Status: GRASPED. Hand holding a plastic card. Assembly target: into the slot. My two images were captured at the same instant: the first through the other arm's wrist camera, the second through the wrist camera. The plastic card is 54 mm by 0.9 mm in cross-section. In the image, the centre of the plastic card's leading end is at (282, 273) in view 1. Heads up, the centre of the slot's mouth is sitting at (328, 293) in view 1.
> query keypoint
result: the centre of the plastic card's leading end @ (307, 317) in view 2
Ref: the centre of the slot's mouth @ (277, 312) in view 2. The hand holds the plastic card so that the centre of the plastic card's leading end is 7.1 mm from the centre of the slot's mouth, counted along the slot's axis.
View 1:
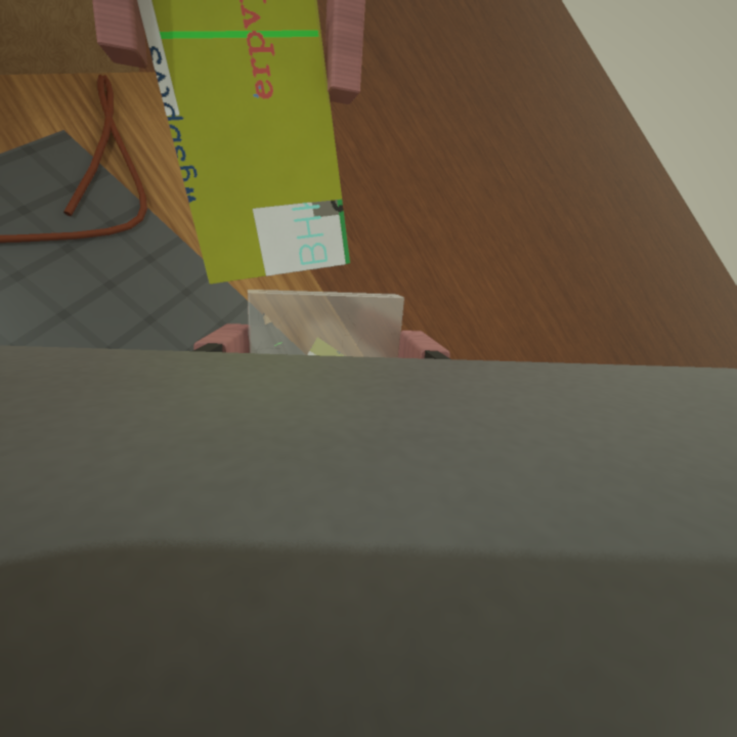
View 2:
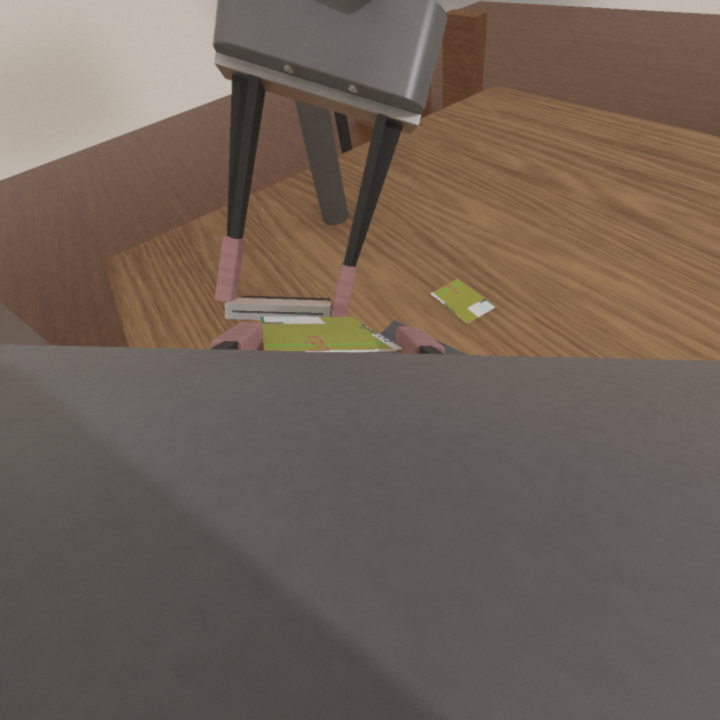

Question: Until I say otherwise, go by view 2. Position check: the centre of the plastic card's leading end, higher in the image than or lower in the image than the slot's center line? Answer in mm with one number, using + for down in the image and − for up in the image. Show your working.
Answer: Tip at (307, 317), slot at (277, 312)
Gap along the axis ≈ 7.1 mm
Pushed straight in, it lands at (308, 315)
Its miss has a component of 3.3 px down in the image
Scale that way ≈ 1.65 px/mm
Offset = 3.3 / 1.65 = 2.0 mm
=> 2.0
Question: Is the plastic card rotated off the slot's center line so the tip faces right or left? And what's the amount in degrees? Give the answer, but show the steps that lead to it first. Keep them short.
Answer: Tip at (307, 317)
50 mm back along its center line: (321, 333)
If it were straight, that would be at (300, 332)
The difference has a component of 20.6 px right
At about 2.16 px/mm, that's 20.6 / 2.16 = 9.5 mm
Its back end leans asin(9.5 / 50) = 11° that way, so its tip points left
=> Left, 11°
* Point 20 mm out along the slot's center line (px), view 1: (330, 241)
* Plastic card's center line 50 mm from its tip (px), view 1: (254, 125)
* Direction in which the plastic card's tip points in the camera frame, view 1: [0.11, 0.93, 0.36]
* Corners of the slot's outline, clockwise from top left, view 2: (233, 310), (321, 313), (321, 315), (233, 312)
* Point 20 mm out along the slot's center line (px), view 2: (273, 317)
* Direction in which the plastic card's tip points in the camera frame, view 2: [-0.26, -0.26, 0.93]
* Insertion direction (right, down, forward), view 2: [-0.07, -0.25, 0.97]
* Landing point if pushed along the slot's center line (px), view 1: (282, 291)
